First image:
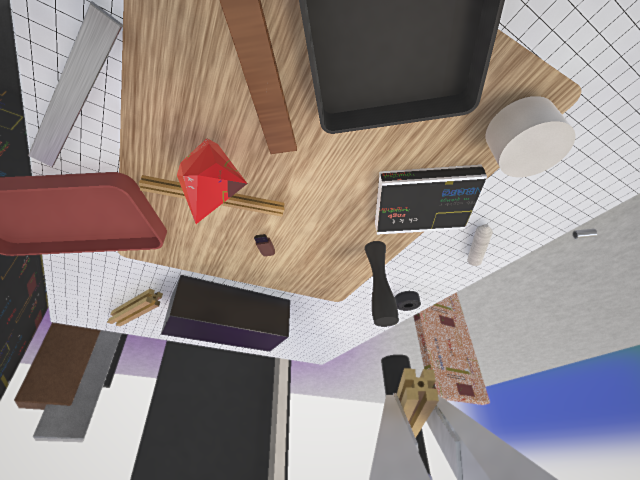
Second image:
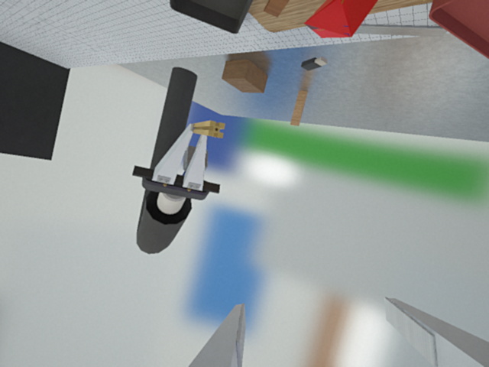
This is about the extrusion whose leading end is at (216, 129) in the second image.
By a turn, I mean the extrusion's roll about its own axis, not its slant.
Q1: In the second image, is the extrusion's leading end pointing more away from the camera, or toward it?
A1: toward
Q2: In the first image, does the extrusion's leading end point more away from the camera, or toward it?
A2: away
